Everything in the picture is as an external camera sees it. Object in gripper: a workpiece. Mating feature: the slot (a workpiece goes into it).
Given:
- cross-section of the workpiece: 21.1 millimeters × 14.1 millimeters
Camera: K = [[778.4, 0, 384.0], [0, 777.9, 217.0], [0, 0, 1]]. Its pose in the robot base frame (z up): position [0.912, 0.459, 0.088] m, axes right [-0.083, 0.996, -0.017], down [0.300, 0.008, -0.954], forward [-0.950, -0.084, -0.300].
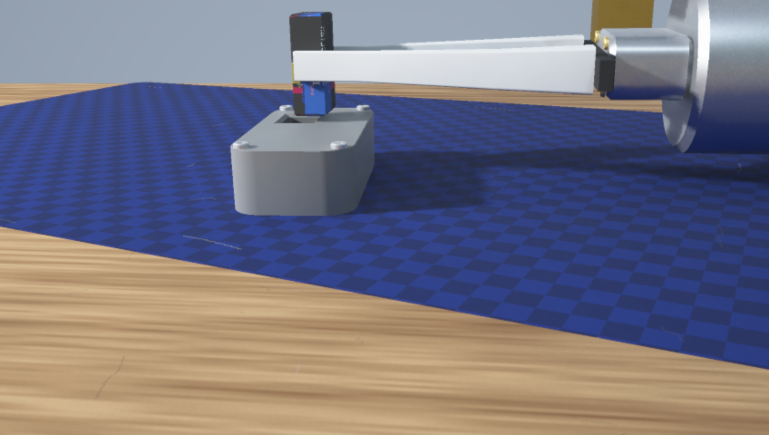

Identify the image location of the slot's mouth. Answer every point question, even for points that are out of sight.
(299, 118)

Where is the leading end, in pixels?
(315, 112)

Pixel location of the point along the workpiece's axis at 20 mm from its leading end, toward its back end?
(313, 67)

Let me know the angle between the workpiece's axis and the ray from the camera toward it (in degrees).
80

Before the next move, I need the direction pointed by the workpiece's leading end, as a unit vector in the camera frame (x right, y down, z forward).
[0.02, 0.95, 0.30]

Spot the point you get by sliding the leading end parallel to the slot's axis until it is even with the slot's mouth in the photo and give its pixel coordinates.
(315, 118)

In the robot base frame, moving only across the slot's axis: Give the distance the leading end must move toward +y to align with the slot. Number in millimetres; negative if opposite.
-7.7

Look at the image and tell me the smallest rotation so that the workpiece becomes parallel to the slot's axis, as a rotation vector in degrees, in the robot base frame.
[0, 0, 0]

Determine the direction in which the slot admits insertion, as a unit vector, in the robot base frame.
[0.00, 0.00, -1.00]

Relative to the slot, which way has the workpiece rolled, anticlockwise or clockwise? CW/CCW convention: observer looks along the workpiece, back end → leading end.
clockwise

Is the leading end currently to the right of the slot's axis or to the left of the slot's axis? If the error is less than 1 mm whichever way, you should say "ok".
right

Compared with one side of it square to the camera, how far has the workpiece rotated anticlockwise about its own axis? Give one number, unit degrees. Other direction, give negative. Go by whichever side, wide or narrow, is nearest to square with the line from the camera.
-14

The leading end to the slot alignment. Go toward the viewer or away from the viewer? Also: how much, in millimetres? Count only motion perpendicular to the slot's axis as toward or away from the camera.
Hard to tell from this view: probably between 3.0 mm toward and 8.0 mm away. A closer look or another angle would help.
